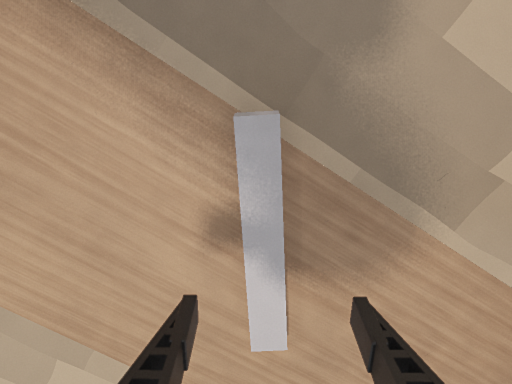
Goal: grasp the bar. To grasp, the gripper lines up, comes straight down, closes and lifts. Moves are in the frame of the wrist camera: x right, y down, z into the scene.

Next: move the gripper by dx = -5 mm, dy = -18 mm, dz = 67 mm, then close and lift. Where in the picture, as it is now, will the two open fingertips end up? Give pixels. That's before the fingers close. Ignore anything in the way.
(206, 245) and (314, 247)

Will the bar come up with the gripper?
Yes.

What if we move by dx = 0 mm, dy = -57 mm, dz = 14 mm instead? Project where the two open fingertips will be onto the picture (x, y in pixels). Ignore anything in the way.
(202, 181) and (343, 183)

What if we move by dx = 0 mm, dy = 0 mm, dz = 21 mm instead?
(204, 294) and (339, 296)

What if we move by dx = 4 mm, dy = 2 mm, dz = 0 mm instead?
(206, 312) and (358, 314)
